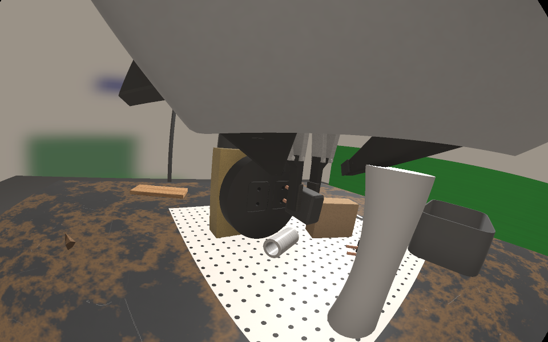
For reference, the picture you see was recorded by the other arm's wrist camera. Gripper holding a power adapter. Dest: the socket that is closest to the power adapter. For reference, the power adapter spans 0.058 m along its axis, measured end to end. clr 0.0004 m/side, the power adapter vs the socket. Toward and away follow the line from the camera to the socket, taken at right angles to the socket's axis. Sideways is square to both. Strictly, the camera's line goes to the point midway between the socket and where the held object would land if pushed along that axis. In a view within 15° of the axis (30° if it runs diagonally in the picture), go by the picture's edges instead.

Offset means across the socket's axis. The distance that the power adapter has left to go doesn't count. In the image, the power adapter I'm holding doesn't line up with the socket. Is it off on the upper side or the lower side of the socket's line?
upper
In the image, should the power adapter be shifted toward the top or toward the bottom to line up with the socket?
Toward the bottom
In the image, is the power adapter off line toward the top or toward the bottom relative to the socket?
Toward the top
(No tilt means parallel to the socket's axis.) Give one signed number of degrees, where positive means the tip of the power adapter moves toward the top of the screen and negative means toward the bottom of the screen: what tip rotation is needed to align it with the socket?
-5
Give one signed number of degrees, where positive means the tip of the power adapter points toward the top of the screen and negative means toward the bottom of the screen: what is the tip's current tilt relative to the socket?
5
